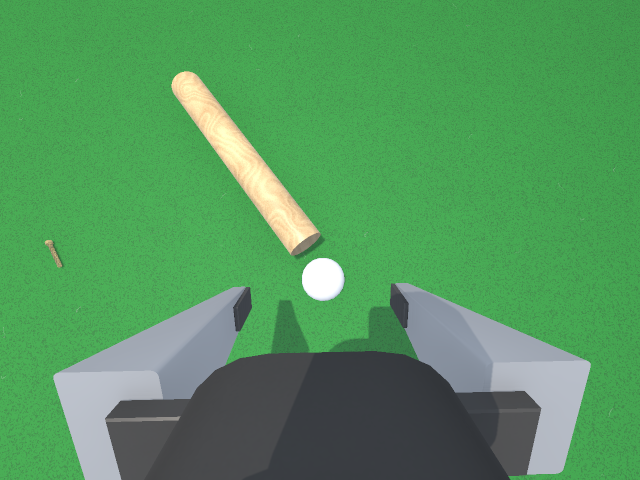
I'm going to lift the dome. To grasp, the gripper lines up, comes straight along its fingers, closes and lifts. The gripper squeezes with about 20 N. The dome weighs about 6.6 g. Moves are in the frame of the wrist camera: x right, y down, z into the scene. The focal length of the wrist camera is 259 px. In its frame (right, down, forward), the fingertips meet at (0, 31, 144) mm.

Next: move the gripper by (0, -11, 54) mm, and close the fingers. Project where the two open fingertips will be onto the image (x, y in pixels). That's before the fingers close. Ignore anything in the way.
(270, 266) and (371, 264)

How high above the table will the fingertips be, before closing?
16 mm

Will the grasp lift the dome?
No

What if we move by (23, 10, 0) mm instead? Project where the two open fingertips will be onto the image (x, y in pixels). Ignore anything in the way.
(292, 315) and (431, 312)

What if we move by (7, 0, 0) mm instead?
(264, 297) and (403, 294)

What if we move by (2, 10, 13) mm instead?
(261, 309) and (388, 306)

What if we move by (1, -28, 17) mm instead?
(260, 245) and (384, 242)
